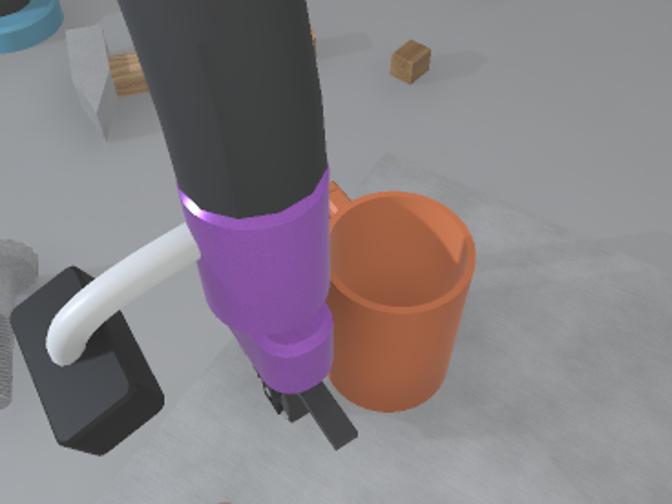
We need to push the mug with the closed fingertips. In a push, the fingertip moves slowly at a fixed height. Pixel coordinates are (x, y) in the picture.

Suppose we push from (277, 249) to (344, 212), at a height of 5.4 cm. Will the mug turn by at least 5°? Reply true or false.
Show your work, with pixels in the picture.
In the picture, it goes mostly right.
The center of mass is at (382, 303). Projected to the push's height, it's at (384, 290).
The push's line passes above the center of mass.
Pushing right, above the center of mass, turns it clockwise.
Answer: true
